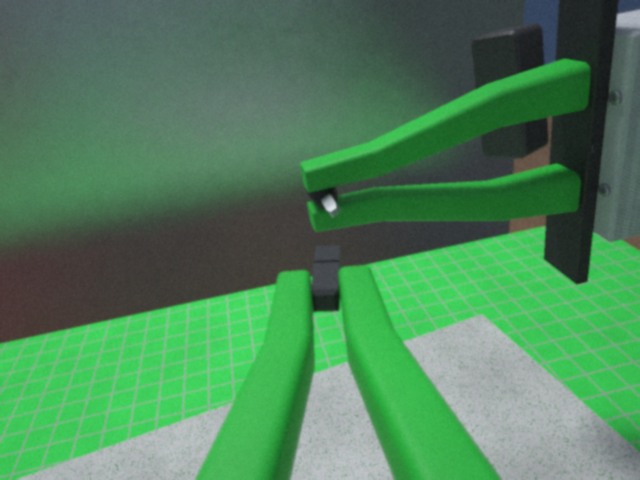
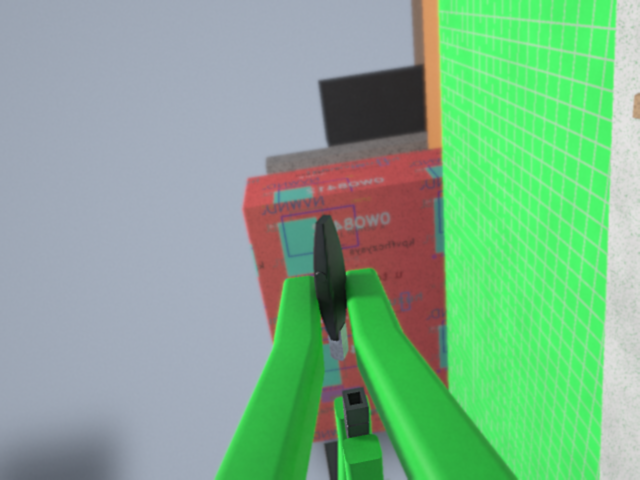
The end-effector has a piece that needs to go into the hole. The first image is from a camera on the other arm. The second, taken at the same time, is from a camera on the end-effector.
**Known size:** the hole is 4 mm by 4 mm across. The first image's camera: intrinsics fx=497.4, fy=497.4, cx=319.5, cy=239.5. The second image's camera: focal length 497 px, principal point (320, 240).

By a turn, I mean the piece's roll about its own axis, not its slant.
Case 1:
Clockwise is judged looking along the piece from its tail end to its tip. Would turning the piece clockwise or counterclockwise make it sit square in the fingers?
counterclockwise
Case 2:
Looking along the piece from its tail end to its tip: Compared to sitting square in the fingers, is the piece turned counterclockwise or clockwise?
clockwise
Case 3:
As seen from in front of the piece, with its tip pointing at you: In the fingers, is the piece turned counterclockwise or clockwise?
counterclockwise
